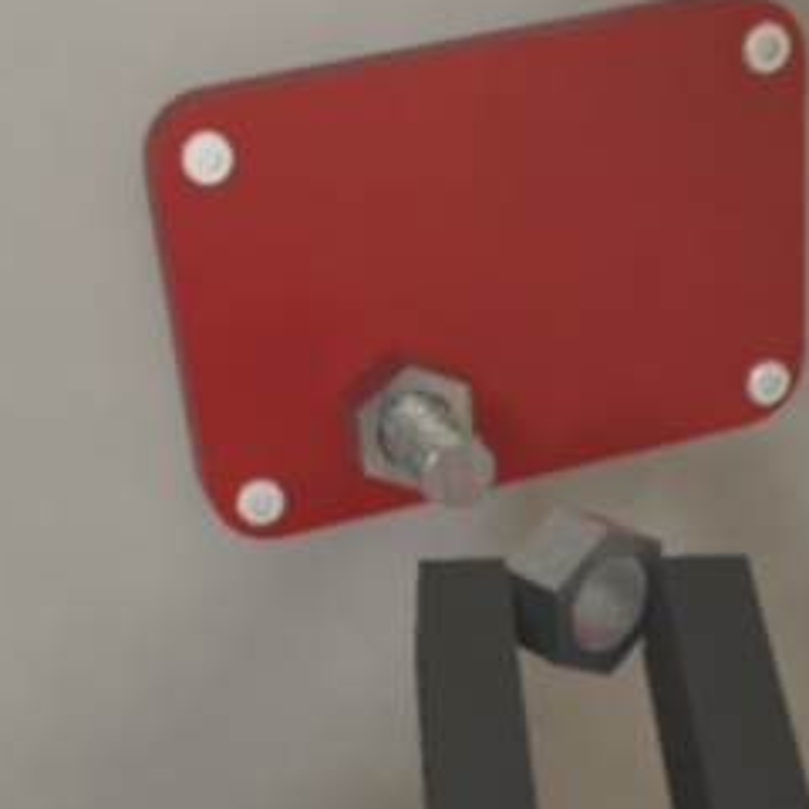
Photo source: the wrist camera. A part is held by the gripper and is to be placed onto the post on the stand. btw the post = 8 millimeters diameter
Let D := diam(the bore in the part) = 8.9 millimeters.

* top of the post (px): (460, 475)
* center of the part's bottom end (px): (556, 577)
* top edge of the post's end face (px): (461, 440)
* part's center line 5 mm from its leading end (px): (595, 596)
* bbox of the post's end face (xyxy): [424, 440, 495, 509]
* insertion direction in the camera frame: [-0.27, -0.42, 0.86]
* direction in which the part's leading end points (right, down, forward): [-0.59, -0.34, 0.73]
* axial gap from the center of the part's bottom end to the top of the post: 25 mm
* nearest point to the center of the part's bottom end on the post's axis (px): (558, 577)
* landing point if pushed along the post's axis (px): (458, 476)
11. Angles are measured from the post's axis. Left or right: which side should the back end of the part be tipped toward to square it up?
Left
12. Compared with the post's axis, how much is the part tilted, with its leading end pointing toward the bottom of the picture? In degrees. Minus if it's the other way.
1
